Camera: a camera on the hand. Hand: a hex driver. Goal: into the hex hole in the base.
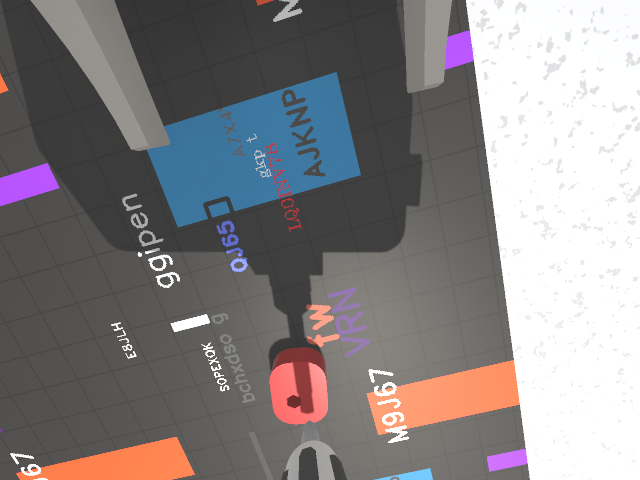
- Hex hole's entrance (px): x=293, y=401
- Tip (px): x=309, y=429
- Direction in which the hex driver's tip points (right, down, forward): [-0.06, 0.39, 0.92]
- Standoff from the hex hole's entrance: 6 mm
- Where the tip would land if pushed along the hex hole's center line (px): x=310, y=416
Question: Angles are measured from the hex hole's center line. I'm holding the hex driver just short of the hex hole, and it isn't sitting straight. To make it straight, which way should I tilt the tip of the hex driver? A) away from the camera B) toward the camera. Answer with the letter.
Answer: B
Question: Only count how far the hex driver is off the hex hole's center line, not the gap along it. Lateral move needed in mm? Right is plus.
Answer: -8 mm
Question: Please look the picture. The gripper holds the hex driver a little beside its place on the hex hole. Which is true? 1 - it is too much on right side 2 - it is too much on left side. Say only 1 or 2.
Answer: 1
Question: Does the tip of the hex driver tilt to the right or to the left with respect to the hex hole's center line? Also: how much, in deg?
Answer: 1.0 degrees left
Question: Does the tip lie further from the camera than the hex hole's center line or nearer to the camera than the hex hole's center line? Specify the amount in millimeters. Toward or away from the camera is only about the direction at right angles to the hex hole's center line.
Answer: 7 mm further
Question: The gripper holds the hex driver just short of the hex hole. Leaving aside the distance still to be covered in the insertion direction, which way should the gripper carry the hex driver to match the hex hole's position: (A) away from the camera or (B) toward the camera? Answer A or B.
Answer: B
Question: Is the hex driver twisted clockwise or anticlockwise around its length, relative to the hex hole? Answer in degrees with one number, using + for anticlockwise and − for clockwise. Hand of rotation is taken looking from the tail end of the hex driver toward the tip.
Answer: 1.7
